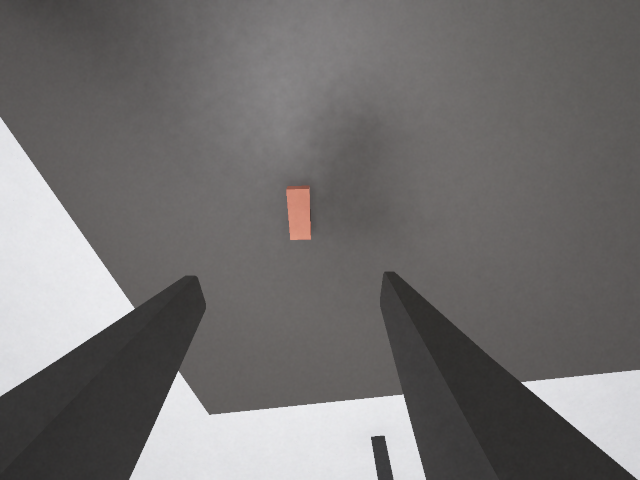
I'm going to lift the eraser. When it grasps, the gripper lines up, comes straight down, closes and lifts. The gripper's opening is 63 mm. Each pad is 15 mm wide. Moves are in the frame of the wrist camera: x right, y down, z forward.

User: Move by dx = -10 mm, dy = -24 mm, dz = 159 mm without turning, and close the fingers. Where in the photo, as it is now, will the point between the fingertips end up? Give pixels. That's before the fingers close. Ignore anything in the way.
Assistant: (300, 233)

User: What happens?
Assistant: It's held firmly, and lifts cleanly.

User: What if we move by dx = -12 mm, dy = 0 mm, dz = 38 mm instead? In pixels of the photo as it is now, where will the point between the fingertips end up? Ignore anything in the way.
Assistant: (277, 273)

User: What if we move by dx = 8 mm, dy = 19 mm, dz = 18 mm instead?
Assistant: (314, 325)
